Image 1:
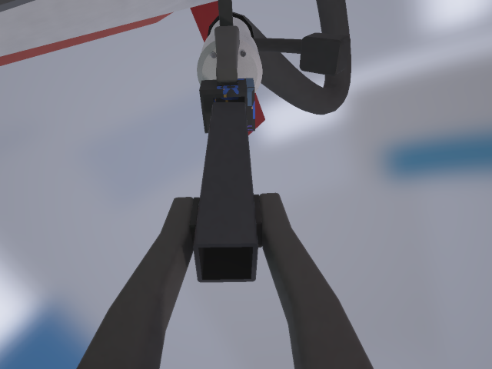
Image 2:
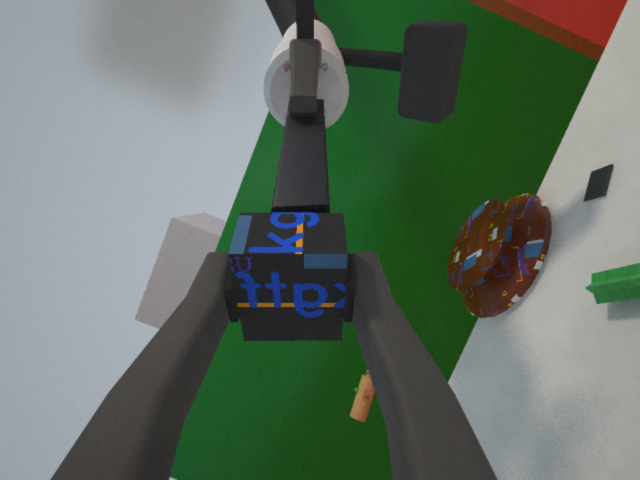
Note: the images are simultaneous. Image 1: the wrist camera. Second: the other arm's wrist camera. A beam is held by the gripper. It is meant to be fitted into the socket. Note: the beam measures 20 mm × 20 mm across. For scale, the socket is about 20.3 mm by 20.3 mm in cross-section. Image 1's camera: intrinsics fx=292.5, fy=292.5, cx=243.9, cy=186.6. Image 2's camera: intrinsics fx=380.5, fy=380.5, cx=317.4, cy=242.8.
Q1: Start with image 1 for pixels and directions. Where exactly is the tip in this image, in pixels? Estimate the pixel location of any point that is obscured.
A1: (229, 117)

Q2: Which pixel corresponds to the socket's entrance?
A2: (229, 112)

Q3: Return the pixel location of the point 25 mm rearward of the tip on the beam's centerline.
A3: (228, 137)

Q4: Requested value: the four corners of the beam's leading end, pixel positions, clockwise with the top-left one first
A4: (212, 102), (245, 102), (244, 132), (213, 132)

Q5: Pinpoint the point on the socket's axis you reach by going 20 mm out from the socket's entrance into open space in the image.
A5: (229, 125)

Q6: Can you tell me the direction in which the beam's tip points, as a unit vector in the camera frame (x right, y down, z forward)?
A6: [-0.03, -0.62, 0.79]

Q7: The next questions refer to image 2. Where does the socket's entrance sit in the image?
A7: (295, 252)

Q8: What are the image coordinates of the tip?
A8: (302, 229)

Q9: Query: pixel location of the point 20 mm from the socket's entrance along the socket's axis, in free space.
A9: (297, 217)

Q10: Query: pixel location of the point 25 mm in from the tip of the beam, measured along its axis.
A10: (303, 192)

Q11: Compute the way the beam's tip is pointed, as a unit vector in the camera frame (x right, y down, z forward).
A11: [0.01, 0.62, -0.79]

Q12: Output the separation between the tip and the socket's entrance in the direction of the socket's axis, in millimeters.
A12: 13

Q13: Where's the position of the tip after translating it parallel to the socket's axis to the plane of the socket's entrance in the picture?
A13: (301, 252)

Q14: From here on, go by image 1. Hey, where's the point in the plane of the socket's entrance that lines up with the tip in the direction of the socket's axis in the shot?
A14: (229, 109)

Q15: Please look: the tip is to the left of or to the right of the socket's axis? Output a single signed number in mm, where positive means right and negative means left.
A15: 0

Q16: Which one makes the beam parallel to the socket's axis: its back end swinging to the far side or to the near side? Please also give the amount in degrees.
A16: 0°

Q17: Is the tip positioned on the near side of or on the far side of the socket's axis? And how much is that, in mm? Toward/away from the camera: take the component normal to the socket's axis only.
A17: 2 mm to the near side

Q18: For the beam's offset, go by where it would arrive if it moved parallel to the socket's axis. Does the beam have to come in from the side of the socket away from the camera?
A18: No

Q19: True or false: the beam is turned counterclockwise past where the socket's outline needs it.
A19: False

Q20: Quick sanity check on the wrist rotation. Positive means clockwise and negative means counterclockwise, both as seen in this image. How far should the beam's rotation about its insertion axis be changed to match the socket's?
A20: -3°

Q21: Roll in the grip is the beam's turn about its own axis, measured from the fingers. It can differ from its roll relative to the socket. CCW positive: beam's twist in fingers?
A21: -3°

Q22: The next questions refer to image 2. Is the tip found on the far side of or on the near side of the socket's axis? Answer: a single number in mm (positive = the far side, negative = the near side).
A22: 0

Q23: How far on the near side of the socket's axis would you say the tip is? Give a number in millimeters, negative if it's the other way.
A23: 0

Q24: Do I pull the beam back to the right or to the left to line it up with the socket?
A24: left

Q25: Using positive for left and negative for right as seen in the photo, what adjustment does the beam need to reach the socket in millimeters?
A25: +2 mm
